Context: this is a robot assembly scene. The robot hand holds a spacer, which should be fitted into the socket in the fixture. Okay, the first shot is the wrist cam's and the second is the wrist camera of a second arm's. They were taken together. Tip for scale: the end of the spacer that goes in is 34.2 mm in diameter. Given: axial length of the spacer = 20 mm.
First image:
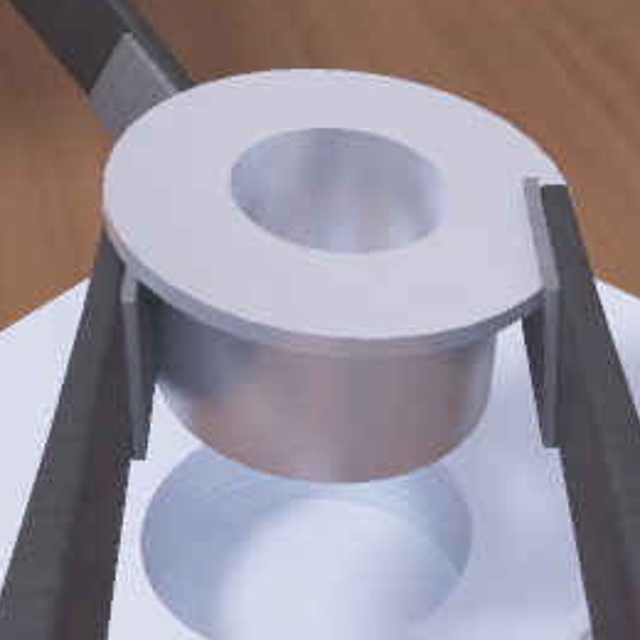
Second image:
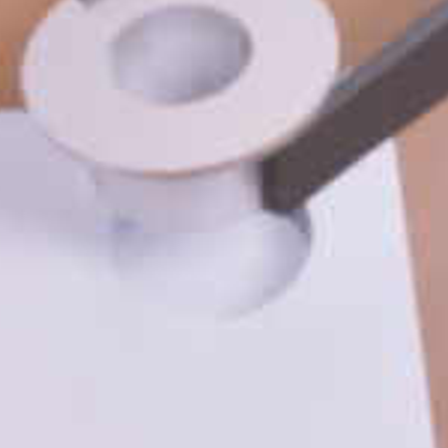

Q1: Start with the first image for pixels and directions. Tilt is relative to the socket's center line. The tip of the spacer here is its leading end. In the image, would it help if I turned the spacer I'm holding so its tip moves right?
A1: Yes

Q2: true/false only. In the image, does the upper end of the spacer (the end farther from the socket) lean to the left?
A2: false

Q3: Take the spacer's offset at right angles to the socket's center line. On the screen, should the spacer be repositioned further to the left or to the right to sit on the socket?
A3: It should be repositioned further to the left.

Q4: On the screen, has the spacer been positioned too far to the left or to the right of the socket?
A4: It has been positioned too far to the right.
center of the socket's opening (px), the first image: x=306, y=526
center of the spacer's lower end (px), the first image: x=322, y=362
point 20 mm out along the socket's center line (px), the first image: x=301, y=365
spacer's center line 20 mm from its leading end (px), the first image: x=340, y=191
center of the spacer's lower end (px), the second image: x=195, y=149
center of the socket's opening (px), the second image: x=210, y=231
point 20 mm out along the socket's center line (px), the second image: x=205, y=157
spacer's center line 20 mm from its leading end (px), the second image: x=179, y=55
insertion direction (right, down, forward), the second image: [0.04, 0.62, 0.78]
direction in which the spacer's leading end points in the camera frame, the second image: [0.11, 0.68, 0.72]
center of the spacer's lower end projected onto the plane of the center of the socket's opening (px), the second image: x=201, y=223
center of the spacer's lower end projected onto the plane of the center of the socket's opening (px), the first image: x=327, y=526
